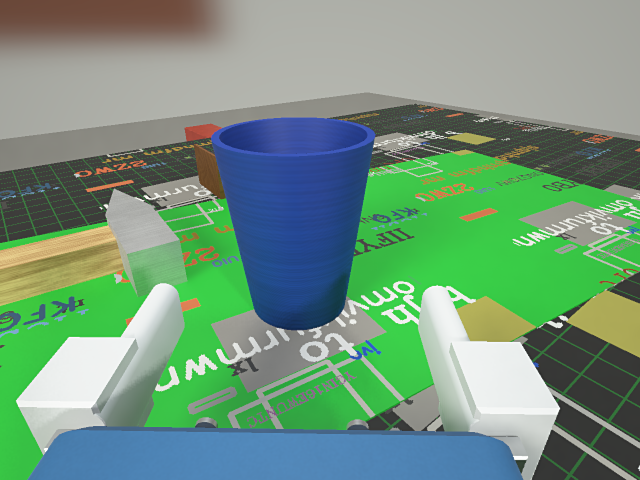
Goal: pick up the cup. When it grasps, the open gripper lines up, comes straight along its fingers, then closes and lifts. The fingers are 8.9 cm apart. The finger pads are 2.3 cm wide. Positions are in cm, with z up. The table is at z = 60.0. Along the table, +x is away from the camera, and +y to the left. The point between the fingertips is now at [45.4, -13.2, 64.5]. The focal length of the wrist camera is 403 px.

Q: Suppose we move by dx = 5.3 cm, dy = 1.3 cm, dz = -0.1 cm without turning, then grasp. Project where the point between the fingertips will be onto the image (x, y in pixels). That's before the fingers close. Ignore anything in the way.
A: [279, 243]

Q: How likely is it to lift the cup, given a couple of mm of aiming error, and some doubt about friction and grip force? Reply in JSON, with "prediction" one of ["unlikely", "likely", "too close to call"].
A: {"prediction": "too close to call"}

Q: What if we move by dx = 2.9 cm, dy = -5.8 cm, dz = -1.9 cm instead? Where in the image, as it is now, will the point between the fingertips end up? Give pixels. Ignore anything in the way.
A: [430, 303]

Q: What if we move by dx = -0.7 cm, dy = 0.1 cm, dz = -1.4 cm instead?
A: [296, 351]

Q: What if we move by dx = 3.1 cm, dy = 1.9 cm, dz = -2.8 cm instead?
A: [265, 317]

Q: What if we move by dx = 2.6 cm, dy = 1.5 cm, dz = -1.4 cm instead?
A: [270, 299]
